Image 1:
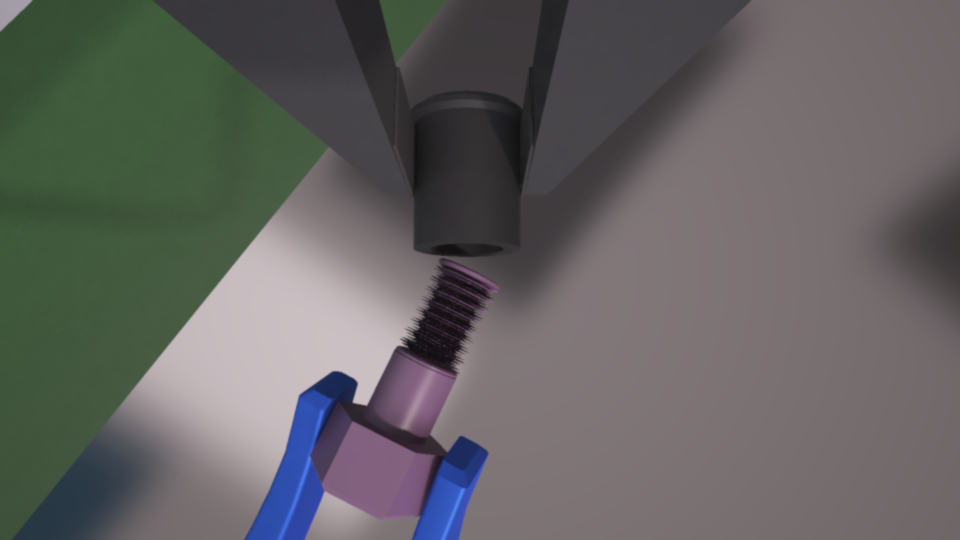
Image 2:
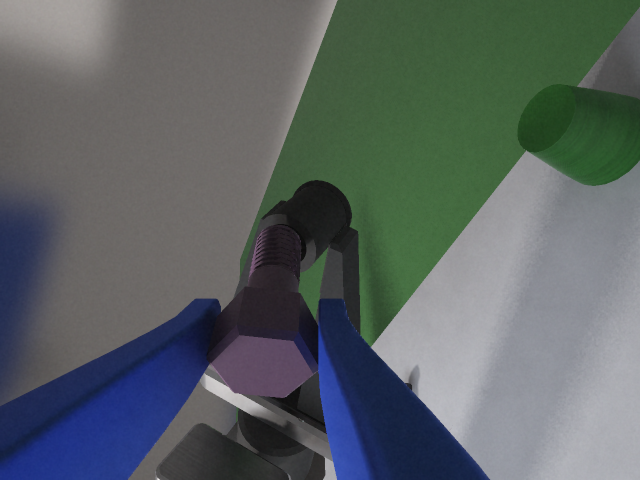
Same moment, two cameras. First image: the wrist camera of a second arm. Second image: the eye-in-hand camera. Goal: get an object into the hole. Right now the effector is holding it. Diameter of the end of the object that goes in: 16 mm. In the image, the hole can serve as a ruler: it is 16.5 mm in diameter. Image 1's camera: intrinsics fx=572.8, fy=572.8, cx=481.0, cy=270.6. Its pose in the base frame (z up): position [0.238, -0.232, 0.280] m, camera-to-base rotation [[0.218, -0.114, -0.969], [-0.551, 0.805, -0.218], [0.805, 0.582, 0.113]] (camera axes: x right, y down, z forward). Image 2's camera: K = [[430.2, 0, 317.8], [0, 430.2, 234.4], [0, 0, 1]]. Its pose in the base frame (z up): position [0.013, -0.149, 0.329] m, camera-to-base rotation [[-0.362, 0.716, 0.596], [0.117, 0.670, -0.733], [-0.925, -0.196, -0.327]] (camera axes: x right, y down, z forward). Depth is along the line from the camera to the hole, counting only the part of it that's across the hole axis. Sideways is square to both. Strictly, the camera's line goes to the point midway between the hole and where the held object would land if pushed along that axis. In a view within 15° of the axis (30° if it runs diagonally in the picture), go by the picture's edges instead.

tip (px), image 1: (470, 272)
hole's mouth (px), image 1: (467, 249)
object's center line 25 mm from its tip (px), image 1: (421, 371)
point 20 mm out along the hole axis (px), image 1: (466, 338)
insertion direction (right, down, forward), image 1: [0.00, -0.99, 0.12]
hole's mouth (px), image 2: (286, 244)
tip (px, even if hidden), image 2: (279, 242)
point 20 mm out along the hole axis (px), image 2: (256, 272)
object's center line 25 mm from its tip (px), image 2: (272, 290)
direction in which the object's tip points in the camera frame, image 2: [0.00, -0.56, 0.83]
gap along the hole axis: 4.8 mm
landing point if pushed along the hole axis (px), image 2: (285, 236)
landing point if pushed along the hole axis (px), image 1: (470, 251)
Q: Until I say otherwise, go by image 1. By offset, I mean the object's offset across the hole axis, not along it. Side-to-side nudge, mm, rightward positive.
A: -0.7 mm
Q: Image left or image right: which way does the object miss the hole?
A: Image right
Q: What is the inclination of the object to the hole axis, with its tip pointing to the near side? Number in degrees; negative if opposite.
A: 0.6
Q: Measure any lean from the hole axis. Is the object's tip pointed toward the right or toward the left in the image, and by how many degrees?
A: Toward the right, 25.6°
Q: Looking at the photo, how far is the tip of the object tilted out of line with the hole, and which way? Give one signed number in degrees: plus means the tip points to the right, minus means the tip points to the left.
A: 25.6°
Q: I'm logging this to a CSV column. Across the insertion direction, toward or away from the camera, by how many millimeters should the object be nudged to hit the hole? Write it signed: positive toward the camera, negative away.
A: 3.3
